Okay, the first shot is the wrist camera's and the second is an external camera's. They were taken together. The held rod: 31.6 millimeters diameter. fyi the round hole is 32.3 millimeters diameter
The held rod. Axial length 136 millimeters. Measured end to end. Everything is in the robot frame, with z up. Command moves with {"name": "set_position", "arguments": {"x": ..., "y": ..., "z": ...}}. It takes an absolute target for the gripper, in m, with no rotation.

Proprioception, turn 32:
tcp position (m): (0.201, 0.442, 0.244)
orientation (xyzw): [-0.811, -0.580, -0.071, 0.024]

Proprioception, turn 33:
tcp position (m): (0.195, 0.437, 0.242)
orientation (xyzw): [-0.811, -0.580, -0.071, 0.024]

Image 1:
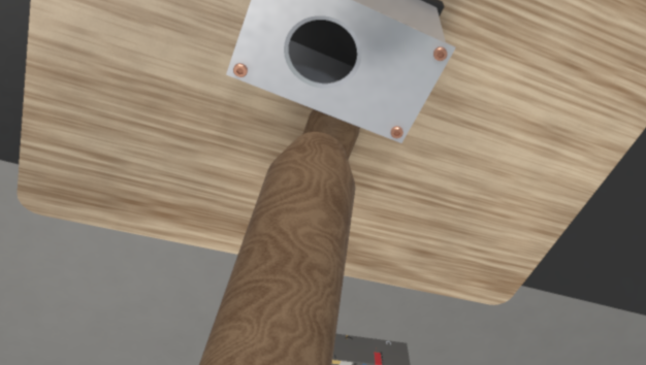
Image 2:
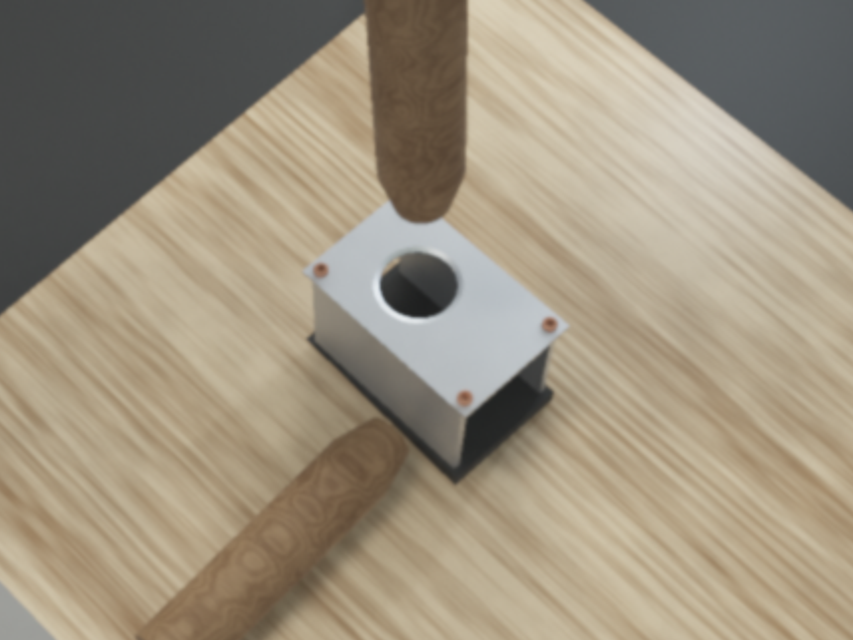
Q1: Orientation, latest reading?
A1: [-0.811, -0.580, -0.071, 0.024]

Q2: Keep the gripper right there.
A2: {"name": "set_position", "arguments": {"x": 0.195, "y": 0.437, "z": 0.242}}
